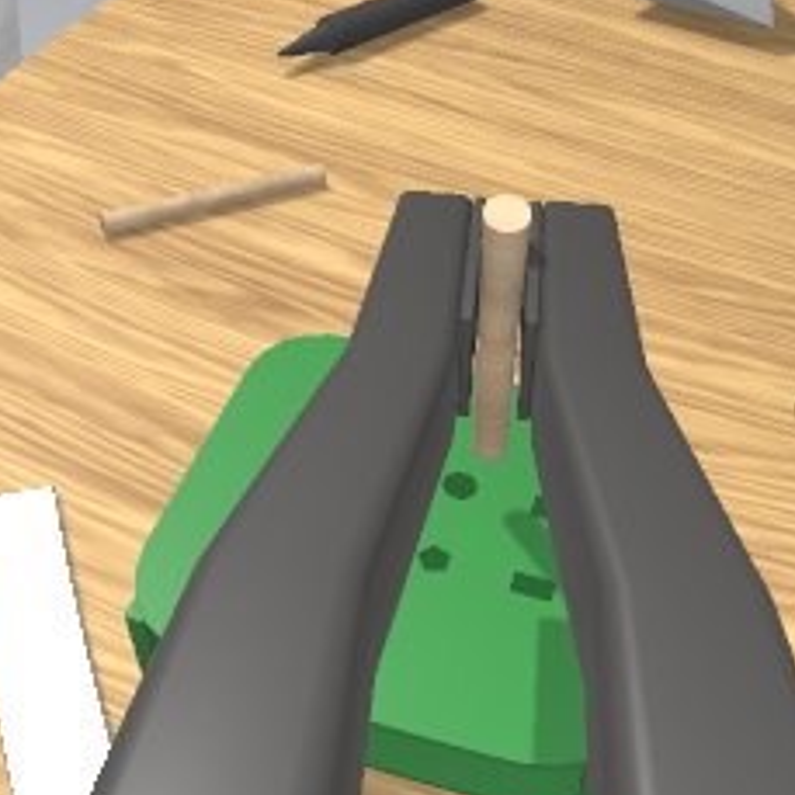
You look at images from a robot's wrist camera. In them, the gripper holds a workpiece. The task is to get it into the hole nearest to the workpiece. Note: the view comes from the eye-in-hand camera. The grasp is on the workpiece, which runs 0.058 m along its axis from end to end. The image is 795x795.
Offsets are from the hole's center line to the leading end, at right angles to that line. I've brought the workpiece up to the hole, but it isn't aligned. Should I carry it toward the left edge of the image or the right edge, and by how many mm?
The left edge, 4 mm
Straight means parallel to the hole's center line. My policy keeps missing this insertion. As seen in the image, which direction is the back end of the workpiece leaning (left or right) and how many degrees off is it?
Left, 3 degrees
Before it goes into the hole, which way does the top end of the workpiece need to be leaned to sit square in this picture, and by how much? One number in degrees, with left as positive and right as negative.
-3°
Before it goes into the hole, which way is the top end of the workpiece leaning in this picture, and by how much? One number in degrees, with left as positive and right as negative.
3°
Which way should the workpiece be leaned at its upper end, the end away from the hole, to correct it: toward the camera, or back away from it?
Back away from it
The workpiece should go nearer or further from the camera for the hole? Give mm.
Further, 1 mm.
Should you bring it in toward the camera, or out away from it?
Out away from it
